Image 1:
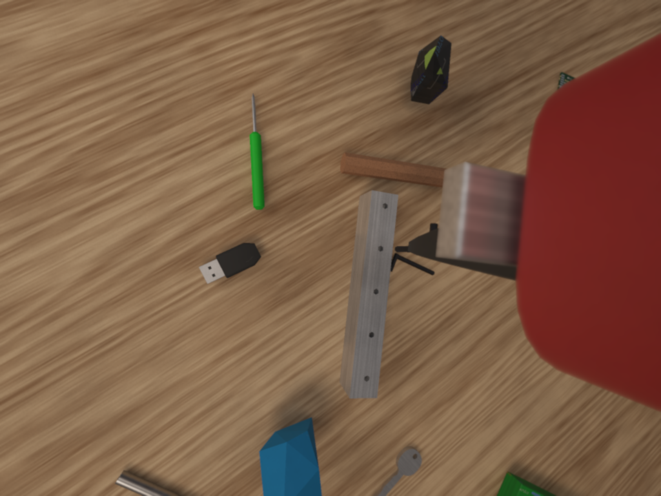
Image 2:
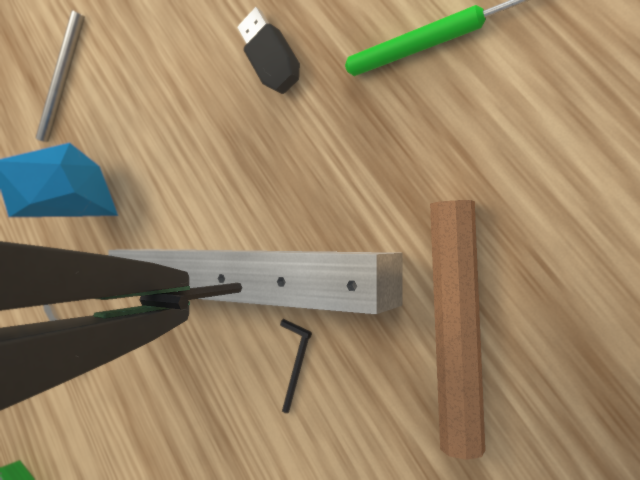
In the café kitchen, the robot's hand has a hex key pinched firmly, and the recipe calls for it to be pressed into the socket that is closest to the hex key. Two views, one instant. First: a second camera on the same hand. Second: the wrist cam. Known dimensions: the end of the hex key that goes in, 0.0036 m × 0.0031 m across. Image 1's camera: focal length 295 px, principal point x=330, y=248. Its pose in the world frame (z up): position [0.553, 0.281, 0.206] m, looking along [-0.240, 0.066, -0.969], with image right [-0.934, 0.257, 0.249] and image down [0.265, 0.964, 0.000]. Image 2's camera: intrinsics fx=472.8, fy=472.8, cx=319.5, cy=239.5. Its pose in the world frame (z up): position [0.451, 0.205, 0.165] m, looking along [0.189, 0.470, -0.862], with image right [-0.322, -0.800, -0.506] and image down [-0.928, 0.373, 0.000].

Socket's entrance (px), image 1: x=380, y=248
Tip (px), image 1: x=396, y=249
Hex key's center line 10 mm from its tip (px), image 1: x=405, y=249
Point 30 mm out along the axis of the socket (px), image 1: x=402, y=248
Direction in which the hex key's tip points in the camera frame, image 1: [-0.25, 0.00, 0.97]
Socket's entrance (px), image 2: x=281, y=281
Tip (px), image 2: x=238, y=287
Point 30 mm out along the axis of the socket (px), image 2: x=225, y=289
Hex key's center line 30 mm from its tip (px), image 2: x=165, y=297
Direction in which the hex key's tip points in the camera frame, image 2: [0.51, 0.00, 0.86]
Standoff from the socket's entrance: 23.4 mm
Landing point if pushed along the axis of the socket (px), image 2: x=280, y=281
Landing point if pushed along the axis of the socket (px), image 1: x=380, y=248

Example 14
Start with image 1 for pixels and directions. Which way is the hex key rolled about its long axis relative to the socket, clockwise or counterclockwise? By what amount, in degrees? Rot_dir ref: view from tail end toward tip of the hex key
Hard to tell from this view: probably between 14.0 degrees clockwise and 16.0 degrees counterclockwise. A closer look or another angle would help.
